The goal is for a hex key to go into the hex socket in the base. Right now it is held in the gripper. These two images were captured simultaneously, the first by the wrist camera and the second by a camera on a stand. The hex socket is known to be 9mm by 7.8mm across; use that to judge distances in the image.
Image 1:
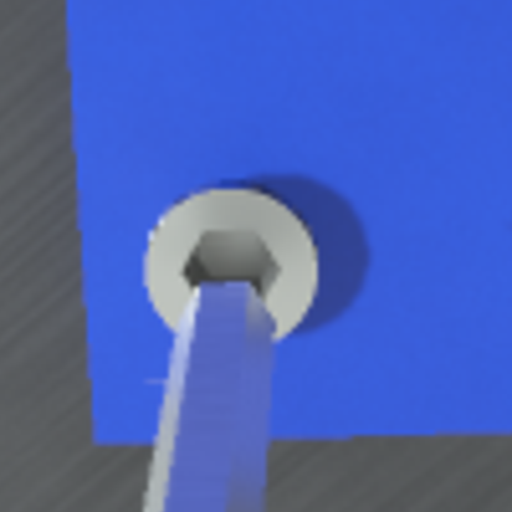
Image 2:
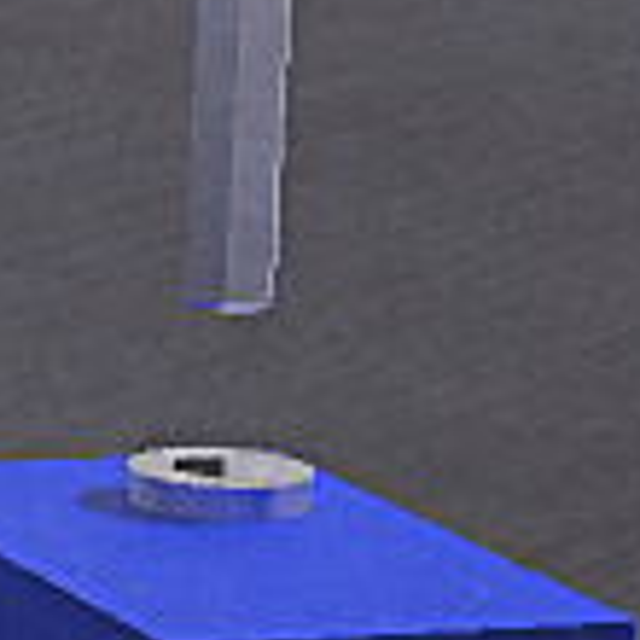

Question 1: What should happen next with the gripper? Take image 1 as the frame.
It's lined up and straight, so push it straight in.
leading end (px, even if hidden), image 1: [226, 321]
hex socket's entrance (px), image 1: [231, 271]
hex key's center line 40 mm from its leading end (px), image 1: [204, 505]
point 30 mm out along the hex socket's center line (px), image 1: [215, 386]
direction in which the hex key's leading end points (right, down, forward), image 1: [0.01, -0.33, 0.94]
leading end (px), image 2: [227, 303]
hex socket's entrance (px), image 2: [221, 467]
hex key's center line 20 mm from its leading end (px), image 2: [241, 60]
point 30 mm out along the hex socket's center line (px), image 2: [241, 105]
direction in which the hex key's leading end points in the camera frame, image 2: [-0.05, 0.98, 0.18]
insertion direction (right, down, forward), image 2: [-0.05, 0.98, 0.18]
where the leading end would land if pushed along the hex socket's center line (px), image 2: [218, 467]
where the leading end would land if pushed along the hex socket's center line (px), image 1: [233, 272]
